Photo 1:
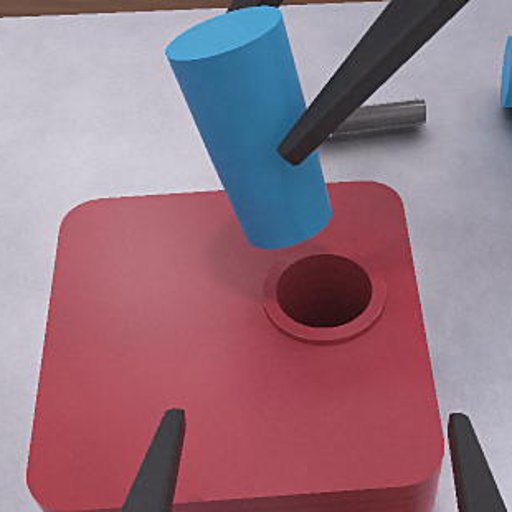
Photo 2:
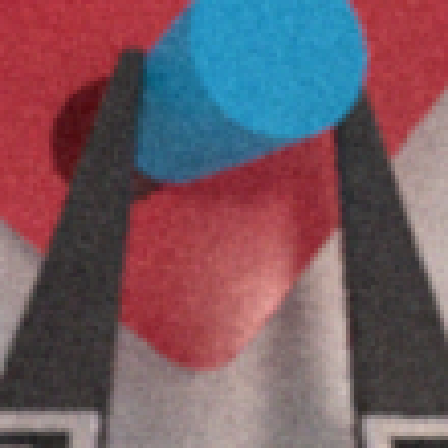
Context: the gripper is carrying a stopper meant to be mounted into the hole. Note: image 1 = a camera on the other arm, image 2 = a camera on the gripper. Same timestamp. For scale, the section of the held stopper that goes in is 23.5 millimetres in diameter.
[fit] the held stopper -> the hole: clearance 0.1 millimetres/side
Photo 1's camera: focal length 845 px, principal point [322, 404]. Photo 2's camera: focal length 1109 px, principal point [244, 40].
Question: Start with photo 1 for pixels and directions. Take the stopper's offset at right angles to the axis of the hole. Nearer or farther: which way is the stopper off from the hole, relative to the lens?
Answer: Farther

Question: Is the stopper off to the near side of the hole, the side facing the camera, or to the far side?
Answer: far

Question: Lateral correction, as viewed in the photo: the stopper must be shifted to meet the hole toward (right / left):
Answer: Right

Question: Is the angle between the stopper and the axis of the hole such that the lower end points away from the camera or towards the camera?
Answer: towards

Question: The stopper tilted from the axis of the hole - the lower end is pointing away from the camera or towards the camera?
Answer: towards

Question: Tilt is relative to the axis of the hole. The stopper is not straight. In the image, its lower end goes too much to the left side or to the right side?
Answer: right

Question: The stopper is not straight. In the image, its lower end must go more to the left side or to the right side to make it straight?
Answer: left
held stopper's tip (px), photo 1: [288, 223]
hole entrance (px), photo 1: [324, 290]
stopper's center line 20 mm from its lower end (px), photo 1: [262, 145]
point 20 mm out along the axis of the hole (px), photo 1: [322, 231]
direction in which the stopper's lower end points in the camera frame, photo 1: [0.27, 0.72, 0.64]
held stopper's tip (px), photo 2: [175, 119]
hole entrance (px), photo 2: [116, 140]
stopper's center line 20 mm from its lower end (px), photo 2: [215, 90]
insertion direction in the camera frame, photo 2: [-0.01, 0.29, 0.96]
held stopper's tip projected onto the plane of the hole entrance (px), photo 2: [179, 138]
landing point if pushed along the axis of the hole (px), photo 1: [292, 266]
